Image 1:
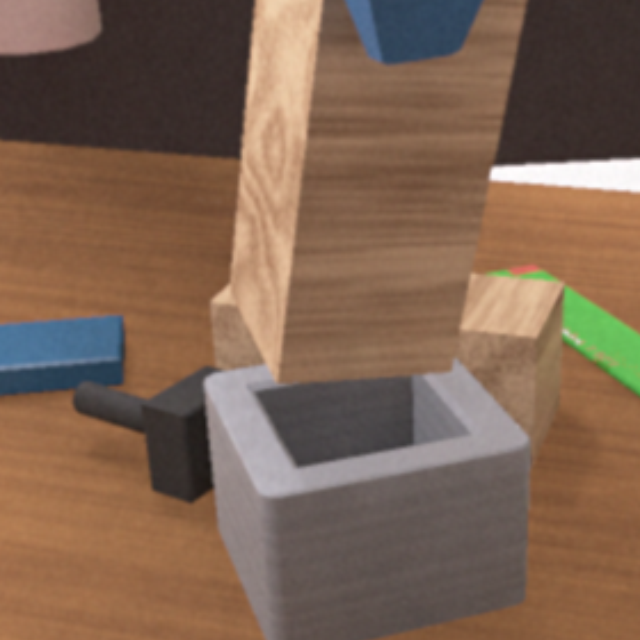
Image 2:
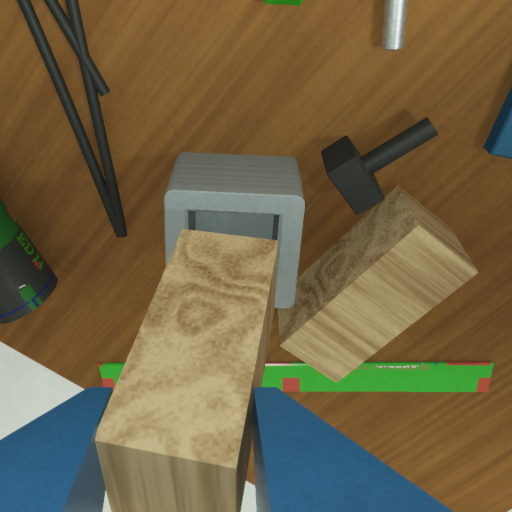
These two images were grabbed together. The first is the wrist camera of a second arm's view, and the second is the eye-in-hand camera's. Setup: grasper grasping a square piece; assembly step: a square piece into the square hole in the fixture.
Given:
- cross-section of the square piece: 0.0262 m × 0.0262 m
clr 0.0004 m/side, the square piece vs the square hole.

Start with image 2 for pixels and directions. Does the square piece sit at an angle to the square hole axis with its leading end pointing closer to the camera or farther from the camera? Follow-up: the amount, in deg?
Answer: closer, 8°

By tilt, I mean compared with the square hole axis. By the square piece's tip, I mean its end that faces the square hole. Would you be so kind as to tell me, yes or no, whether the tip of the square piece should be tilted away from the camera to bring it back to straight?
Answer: Yes

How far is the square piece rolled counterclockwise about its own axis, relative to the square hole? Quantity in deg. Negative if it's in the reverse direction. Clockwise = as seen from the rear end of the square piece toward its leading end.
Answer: 1

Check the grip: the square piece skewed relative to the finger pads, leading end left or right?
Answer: right

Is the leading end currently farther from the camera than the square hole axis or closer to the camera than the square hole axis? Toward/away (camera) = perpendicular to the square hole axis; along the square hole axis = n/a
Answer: closer

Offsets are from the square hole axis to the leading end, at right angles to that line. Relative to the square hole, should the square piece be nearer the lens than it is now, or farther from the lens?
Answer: Farther

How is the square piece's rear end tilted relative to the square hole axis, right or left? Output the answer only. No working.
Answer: left

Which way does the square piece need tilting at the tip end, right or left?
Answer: Left
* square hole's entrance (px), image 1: [359, 407]
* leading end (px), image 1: [338, 330]
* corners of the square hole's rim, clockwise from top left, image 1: [253, 385], [412, 358], [474, 430], [298, 464]
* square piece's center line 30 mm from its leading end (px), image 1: [365, 140]
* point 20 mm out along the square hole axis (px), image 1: [355, 286]
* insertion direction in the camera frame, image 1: [0.01, 0.88, 0.47]
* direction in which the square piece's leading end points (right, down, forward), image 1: [-0.16, 0.83, 0.54]
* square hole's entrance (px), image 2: [232, 252]
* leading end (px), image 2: [229, 270]
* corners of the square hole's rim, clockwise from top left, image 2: [187, 212], [279, 216], [273, 290], [188, 286]
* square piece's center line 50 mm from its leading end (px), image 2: [184, 433]
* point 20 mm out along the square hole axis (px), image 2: [229, 293]
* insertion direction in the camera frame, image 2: [0.06, -0.46, 0.89]
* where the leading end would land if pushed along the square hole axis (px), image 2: [231, 244]
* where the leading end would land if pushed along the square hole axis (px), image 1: [341, 411]
